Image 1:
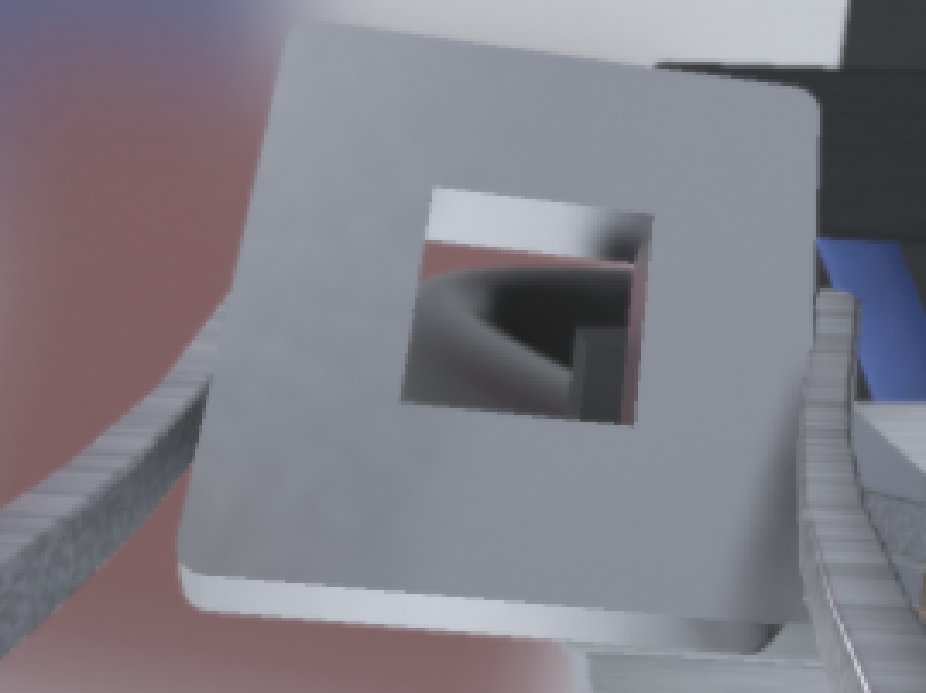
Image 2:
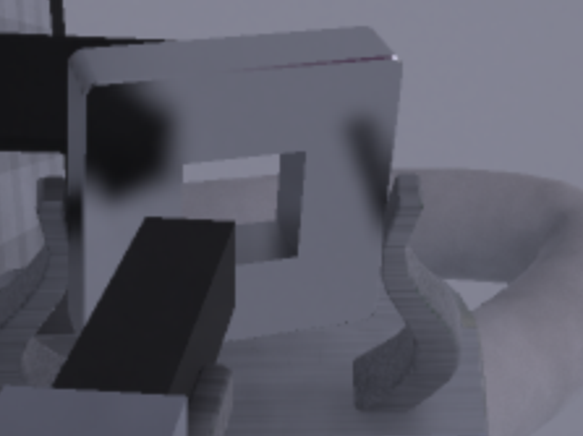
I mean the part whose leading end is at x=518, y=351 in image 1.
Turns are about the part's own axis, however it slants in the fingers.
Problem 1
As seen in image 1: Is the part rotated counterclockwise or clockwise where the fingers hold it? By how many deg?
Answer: Counterclockwise, 2°
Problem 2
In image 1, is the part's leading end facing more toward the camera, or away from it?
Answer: Away
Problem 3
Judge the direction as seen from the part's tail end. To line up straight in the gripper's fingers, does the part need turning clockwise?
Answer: Yes
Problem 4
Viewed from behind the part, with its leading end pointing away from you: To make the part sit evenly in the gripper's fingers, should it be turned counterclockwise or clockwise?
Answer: Clockwise
